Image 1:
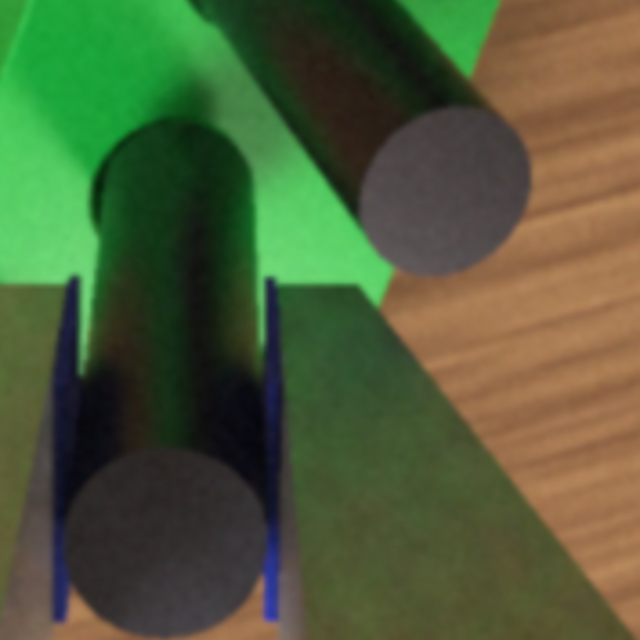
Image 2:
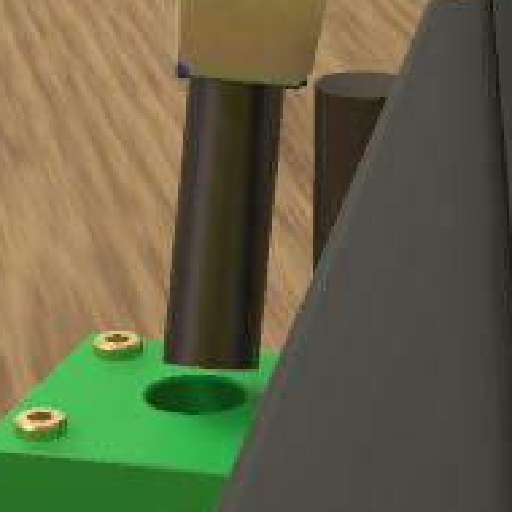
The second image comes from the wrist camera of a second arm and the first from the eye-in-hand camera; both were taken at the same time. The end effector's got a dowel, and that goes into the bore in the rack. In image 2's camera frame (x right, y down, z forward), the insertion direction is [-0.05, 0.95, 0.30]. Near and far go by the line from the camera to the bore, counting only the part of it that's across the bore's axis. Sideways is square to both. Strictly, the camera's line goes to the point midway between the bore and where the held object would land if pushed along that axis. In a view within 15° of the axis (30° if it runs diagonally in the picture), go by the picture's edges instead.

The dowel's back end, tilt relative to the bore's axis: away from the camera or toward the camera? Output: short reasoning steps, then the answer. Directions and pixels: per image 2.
If it were straight, the dowel would be seen about 68° from end-on
It's seen about 85° from end-on
Its back end leans 85 - 68 = 17° away from the camera, so its tip points toward the camera
Final answer: away

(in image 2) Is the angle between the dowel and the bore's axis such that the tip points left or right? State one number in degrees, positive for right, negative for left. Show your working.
Tip at [210, 364]
30 mm back along its center line: [234, 106]
If it were straight, that would be at [210, 115]
The difference has a component of 25.4 px right
At about 8.92 px/mm, that's 25.4 / 8.92 = 2.8 mm
Its back end leans asin(2.8 / 30) = 5° that way, so its tip points left
Final answer: -5

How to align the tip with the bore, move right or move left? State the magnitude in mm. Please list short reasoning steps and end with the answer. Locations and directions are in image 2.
Tip at [210, 364], bore at [196, 393]
Gap along the axis ≈ 3.5 mm
Pushed straight in, it lands at [210, 393]
Its miss has a component of 14.1 px right
Scale that way ≈ 8.77 px/mm
Offset = 14.1 / 8.77 = 1.6 mm
Final answer: left, 1.6 mm

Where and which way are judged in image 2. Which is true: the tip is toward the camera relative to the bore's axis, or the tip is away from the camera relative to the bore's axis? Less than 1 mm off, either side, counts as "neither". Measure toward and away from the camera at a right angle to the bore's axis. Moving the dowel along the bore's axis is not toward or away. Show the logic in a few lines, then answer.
Image 2: tip at [210, 364], bore at [196, 393]
Image 1: tip at [179, 193], bore at [168, 192]
Let g be the gap along the axis, d the offset away from image 2's camera, and s the offset to the right in image 2
s ≈ 1.6 mm
In image 2 it looks 3.3 mm out along the axis: 0.93 g + 0.38 d = 3.3
In image 1 it looks 0.6 mm across the axis (right is positive): -0.87 d + 0.49 s = 0.6
Solving: g = 3.5 mm, d = 0.2 mm
Final answer: neither
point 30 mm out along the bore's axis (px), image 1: [290, 401]
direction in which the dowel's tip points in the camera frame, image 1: [-0.05, -0.17, 0.98]
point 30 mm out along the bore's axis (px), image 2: [195, 145]
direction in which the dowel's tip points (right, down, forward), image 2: [-0.09, 1.00, 0.00]
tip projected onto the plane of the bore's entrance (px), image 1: [167, 172]
